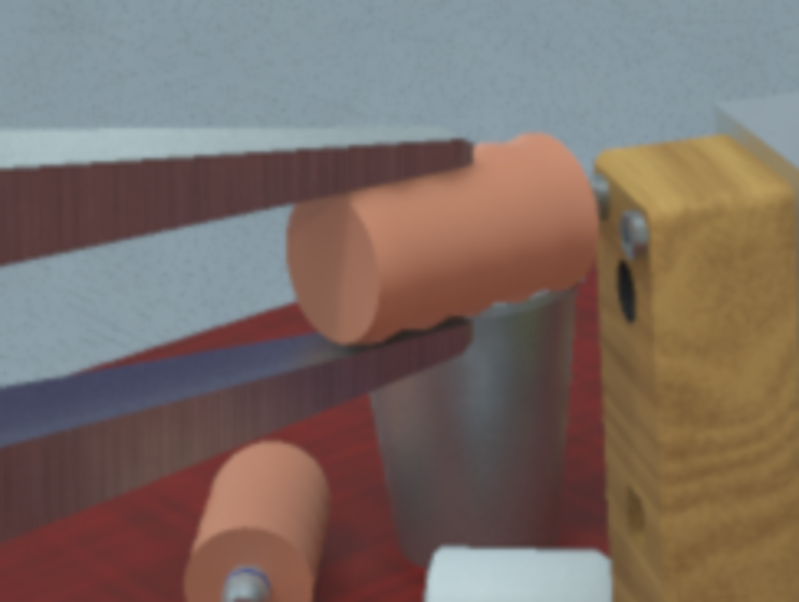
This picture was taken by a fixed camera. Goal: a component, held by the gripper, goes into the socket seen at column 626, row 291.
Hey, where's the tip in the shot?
(587, 200)
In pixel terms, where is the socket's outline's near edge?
(635, 291)
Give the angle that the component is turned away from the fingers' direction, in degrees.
7 degrees
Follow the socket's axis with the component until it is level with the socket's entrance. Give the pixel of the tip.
(613, 197)
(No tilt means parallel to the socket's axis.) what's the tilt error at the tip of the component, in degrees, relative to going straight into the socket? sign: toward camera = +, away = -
-24°
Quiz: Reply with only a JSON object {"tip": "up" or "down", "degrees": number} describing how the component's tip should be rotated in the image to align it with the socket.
{"tip": "down", "degrees": 5}
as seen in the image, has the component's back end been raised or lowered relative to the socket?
it's been lowered.
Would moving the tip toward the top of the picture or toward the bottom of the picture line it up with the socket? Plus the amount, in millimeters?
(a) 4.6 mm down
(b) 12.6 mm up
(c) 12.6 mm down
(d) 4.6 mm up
c
